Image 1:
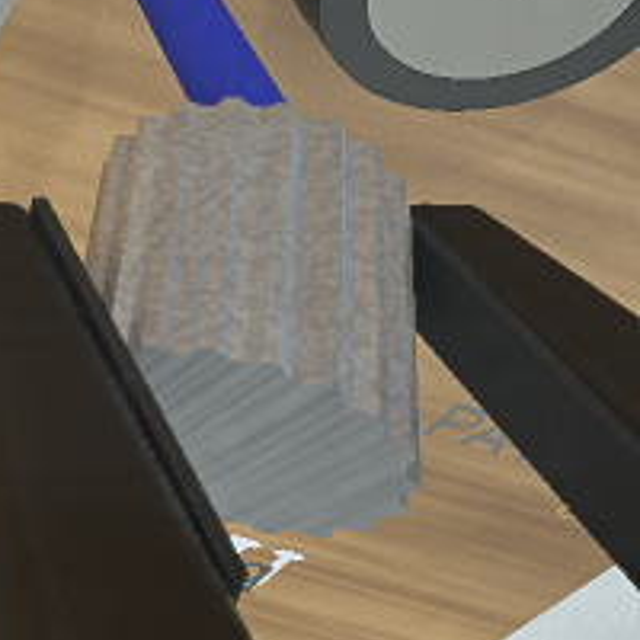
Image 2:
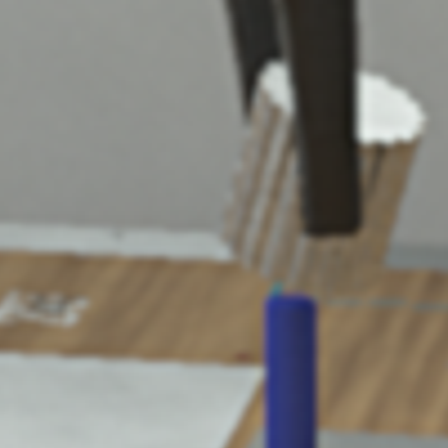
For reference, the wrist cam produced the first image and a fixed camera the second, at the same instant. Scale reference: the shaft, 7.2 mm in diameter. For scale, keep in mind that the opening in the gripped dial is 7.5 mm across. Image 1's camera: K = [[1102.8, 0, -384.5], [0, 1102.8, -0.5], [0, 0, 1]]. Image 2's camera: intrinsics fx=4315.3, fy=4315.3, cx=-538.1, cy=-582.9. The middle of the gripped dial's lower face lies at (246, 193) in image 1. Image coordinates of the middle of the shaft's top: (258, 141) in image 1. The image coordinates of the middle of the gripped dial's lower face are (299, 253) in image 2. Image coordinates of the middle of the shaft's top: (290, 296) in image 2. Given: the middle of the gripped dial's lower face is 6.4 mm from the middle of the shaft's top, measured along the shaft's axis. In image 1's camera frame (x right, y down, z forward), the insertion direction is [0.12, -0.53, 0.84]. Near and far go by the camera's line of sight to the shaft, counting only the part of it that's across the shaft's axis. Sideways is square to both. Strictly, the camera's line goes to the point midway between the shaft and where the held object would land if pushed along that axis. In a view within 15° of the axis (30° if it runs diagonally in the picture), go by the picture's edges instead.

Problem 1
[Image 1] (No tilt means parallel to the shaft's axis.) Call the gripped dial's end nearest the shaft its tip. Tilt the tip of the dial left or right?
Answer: Left
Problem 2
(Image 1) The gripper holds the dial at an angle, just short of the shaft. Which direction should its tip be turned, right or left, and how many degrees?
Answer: Left, 22 degrees
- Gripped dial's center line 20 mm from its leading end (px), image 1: (228, 402)
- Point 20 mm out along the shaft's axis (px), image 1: (359, 318)
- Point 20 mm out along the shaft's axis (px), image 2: (289, 148)
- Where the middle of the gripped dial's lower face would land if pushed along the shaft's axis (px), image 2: (299, 300)
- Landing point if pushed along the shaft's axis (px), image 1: (220, 144)
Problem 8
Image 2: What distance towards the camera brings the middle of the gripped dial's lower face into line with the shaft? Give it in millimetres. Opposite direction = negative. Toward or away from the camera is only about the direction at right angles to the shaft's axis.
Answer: -3
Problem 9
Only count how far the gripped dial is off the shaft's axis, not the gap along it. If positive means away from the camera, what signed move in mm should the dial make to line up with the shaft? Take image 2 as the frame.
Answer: +3 mm
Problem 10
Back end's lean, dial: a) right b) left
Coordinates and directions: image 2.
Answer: a
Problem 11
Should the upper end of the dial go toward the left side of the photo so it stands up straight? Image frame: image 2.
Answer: Yes
